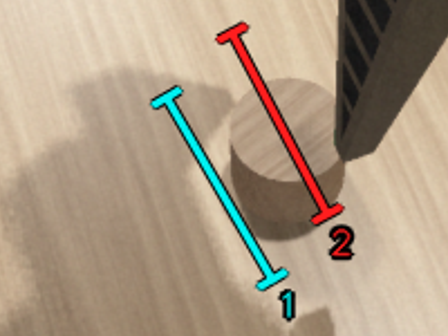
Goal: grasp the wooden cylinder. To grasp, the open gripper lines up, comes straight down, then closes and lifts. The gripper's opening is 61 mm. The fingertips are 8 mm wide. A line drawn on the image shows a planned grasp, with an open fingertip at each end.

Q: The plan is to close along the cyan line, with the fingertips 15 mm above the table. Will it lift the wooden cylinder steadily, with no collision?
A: No
